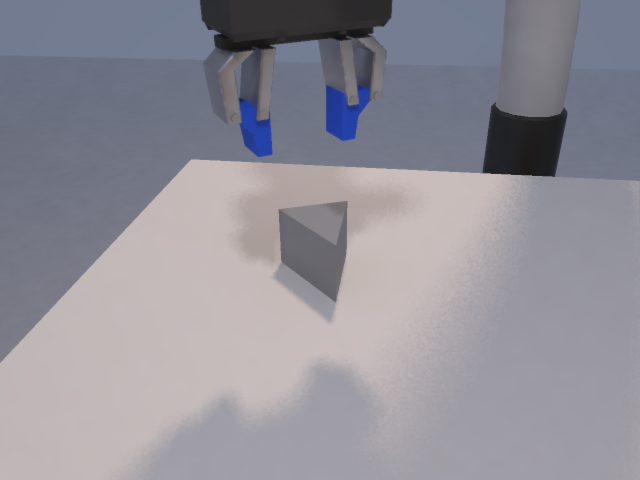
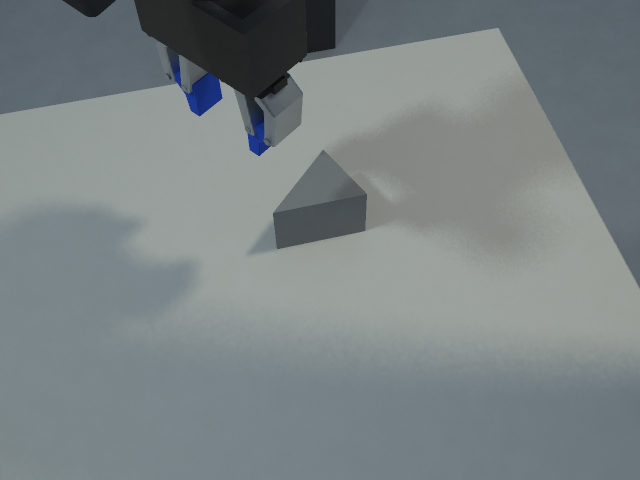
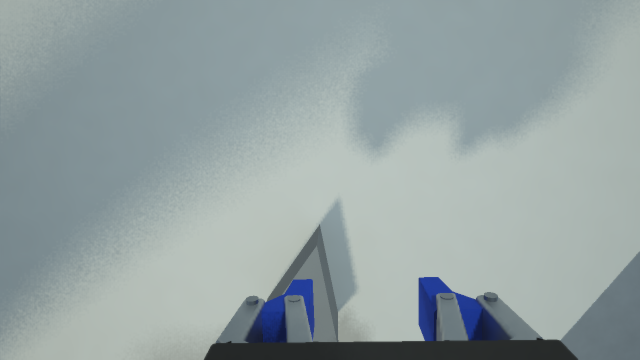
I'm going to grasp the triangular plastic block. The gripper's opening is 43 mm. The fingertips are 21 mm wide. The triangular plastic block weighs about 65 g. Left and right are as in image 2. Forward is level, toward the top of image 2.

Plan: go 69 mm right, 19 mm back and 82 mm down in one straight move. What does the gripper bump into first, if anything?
The triangular plastic block
